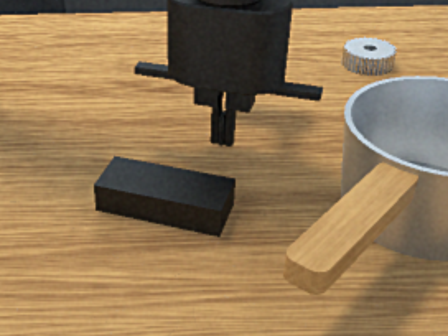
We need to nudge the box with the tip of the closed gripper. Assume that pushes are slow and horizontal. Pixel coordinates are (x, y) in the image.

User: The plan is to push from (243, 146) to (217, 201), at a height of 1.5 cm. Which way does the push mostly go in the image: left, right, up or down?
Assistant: down

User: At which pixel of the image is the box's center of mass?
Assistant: (164, 194)

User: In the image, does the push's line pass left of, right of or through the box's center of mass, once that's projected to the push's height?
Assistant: Right of it

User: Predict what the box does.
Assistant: It slides, and turns clockwise by about 25° (seen from above).
